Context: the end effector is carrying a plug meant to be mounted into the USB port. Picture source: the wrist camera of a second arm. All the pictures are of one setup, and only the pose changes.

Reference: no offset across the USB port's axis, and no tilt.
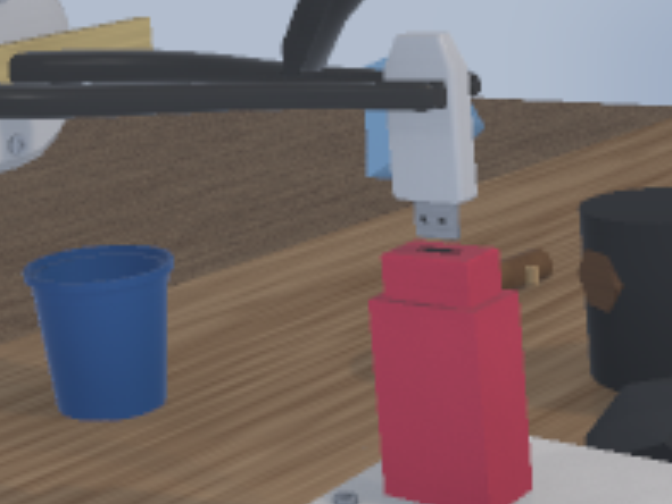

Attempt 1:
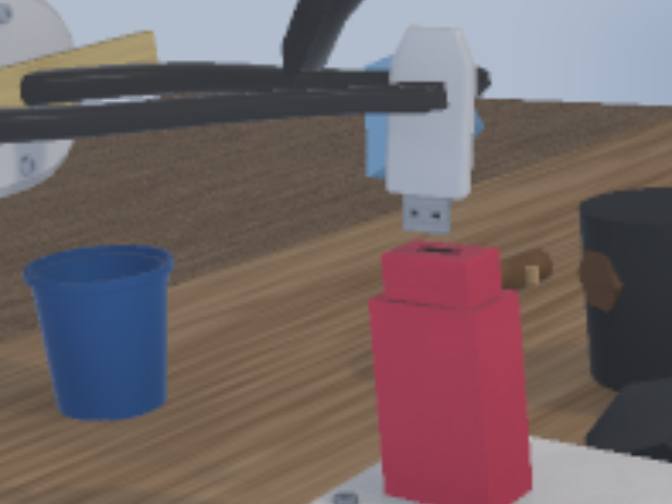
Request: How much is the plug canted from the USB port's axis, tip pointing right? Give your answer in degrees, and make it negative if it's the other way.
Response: -7

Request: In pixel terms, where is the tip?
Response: (425, 231)

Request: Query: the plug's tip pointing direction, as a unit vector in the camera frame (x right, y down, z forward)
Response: [-0.02, 0.99, 0.11]

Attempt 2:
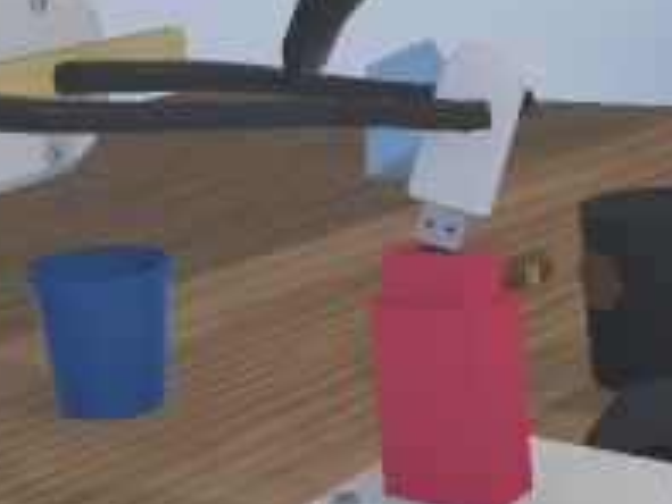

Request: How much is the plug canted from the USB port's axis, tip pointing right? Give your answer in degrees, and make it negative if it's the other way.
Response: -20

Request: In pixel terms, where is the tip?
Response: (436, 245)

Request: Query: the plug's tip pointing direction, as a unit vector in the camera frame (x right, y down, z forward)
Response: [-0.27, 0.96, -0.01]

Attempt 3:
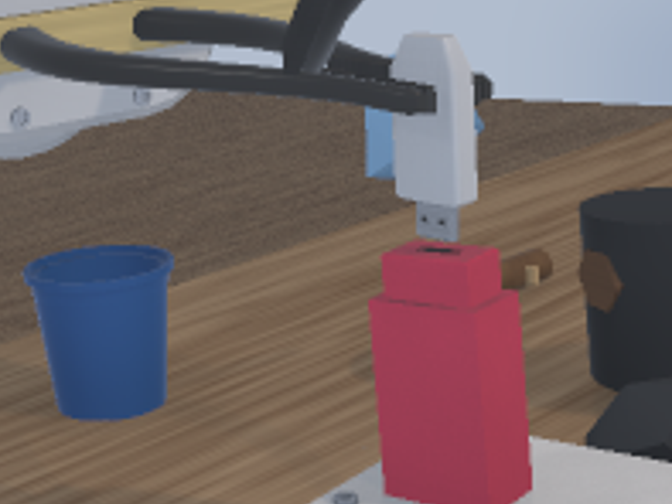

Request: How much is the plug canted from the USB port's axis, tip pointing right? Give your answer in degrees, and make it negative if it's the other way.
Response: -2

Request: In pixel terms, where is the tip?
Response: (437, 237)

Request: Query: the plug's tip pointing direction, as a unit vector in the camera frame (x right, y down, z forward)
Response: [0.08, 0.99, 0.14]

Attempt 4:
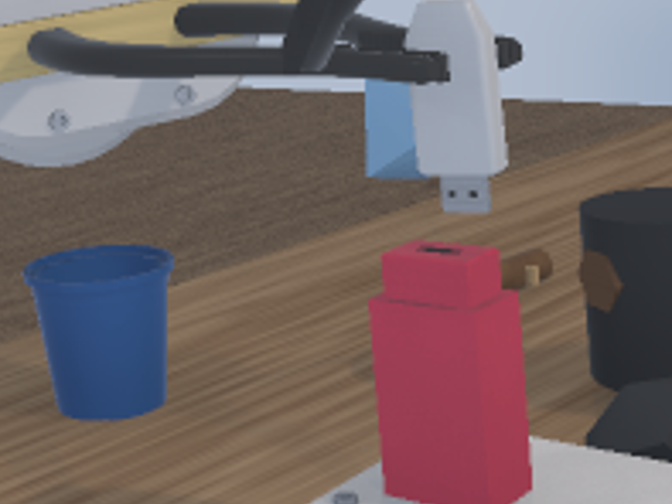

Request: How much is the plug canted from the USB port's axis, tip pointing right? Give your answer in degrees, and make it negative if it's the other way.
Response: 2

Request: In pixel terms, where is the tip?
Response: (467, 211)

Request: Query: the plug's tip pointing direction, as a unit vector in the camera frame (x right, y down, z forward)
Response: [0.13, 0.99, 0.11]

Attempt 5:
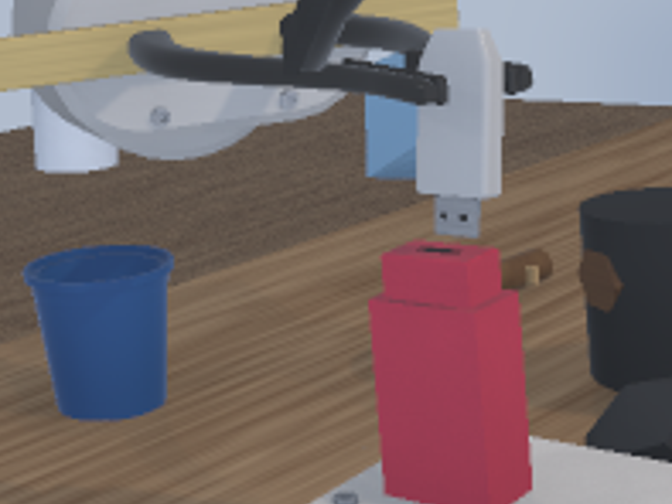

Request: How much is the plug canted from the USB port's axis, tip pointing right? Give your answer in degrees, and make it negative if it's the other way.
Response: -6

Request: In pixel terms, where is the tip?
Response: (456, 235)

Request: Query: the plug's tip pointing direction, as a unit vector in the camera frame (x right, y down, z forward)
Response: [-0.03, 1.00, -0.01]
